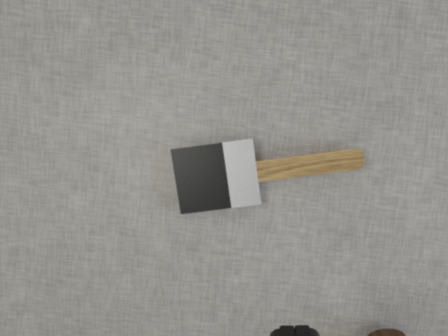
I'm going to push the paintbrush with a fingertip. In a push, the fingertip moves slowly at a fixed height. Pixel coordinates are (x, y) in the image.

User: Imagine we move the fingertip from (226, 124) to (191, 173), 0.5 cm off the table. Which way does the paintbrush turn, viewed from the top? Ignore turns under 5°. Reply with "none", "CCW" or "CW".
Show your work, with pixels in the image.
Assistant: In the image, it goes mostly down.
The center of mass is at (249, 172).
The push's line passes left of the center of mass.
Pushing down, left of the center of mass, turns it counterclockwise.
Answer: CCW
